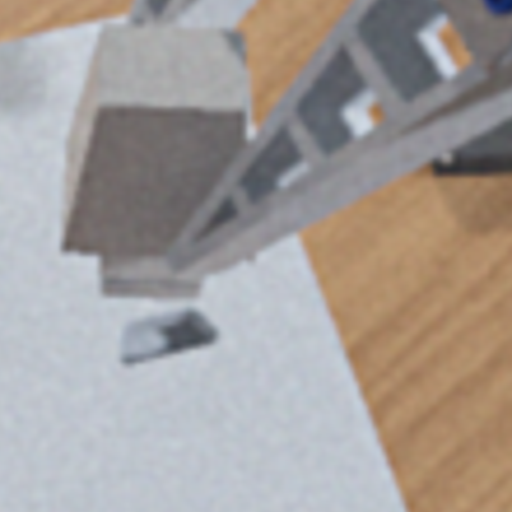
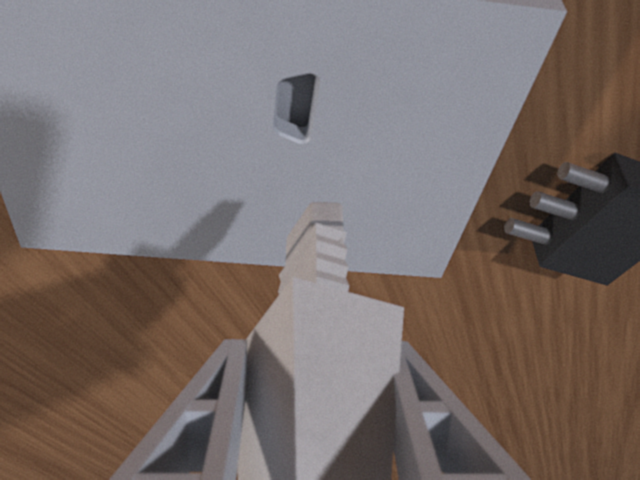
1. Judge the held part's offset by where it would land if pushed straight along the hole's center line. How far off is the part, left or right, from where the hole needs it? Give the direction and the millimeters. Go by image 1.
3 mm left

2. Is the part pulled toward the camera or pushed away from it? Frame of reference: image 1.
pulled

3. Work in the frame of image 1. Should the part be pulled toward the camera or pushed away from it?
pushed

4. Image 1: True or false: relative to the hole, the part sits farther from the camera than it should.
False

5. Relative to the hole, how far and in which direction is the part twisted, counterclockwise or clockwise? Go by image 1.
It's twisted 18° clockwise.

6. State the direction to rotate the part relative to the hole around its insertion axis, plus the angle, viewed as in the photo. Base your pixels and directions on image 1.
counterclockwise, 18°
